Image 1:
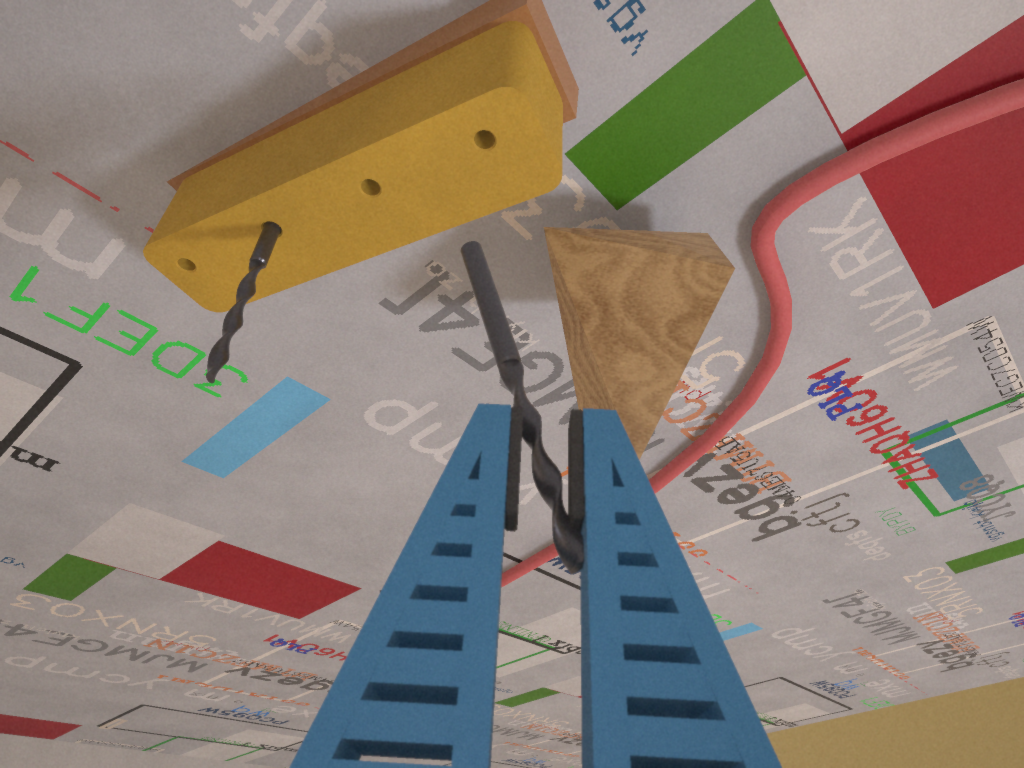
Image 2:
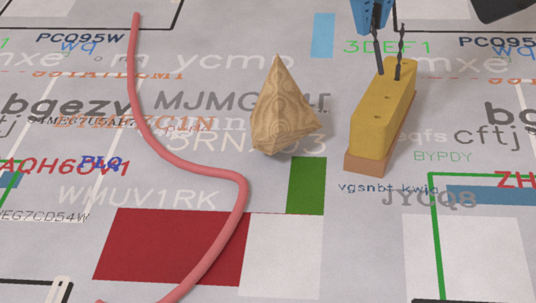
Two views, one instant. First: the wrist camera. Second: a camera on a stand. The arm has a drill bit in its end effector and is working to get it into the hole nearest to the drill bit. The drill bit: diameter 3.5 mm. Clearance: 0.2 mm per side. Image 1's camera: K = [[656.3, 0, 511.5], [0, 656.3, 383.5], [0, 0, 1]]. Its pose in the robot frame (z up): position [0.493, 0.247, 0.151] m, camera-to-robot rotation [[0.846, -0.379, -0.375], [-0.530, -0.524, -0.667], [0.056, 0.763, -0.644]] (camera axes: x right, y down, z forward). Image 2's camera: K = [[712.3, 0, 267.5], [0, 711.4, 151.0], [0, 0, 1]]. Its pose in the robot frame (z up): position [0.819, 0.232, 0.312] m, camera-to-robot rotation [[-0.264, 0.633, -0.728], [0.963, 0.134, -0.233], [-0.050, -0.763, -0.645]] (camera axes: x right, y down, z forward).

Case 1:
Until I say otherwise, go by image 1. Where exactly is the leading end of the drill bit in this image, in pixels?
[470, 248]
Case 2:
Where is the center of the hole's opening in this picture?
[484, 140]
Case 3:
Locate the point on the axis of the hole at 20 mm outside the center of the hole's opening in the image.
[475, 207]
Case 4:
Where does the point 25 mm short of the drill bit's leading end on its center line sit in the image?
[510, 366]
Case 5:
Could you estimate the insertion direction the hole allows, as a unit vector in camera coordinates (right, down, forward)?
[0.05, -0.80, 0.60]
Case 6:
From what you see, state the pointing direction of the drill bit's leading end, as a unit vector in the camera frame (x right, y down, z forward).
[-0.26, -0.78, 0.57]
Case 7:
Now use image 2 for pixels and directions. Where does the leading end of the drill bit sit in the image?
[381, 73]
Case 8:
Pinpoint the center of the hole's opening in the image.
[377, 116]
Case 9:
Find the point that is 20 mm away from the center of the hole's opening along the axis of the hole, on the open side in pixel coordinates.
[380, 88]
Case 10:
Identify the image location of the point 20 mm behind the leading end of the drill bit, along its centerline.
[376, 48]
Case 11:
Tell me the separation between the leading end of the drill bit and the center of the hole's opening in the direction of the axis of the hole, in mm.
30
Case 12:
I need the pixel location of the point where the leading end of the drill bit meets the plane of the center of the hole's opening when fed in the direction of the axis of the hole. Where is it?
[377, 116]
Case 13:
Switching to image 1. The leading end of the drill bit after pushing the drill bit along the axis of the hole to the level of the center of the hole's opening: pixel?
[484, 141]
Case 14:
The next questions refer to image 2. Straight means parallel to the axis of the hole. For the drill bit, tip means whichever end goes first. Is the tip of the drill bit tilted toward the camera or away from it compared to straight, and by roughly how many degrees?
Away from the camera, 14°
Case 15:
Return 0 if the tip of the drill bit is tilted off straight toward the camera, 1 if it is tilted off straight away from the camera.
1
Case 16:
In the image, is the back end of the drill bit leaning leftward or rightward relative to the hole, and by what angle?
Leftward, 12°
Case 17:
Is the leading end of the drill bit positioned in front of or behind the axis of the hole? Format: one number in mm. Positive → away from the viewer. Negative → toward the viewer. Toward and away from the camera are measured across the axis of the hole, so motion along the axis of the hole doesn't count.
0
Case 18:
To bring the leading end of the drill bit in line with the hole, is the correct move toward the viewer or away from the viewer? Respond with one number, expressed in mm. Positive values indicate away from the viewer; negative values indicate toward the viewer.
0
